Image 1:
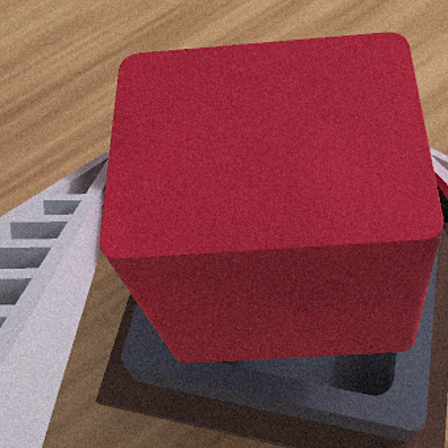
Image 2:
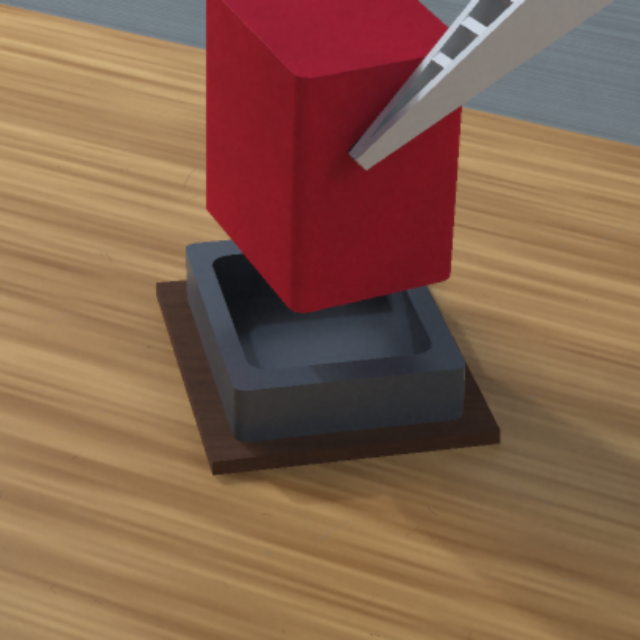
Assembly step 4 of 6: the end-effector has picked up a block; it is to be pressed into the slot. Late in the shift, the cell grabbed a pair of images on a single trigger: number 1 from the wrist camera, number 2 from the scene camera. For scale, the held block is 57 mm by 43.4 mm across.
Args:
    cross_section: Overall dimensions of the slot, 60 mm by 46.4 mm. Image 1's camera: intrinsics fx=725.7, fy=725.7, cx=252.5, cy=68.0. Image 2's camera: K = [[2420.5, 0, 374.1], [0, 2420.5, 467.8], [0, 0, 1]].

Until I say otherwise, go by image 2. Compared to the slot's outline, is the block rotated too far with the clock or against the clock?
against
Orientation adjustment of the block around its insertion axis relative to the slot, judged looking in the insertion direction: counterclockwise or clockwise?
clockwise
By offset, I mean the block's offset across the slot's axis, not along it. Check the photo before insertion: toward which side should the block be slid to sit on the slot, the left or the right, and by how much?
The left, 1.7 mm
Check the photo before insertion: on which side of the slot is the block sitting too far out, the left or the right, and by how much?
The right, 1.7 mm
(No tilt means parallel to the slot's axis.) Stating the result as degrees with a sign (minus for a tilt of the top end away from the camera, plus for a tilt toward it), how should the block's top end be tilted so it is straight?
-3.4°
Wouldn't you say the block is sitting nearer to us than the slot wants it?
No
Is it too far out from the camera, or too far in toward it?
Too far out from the camera, 0.7 mm.
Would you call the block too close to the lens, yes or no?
No
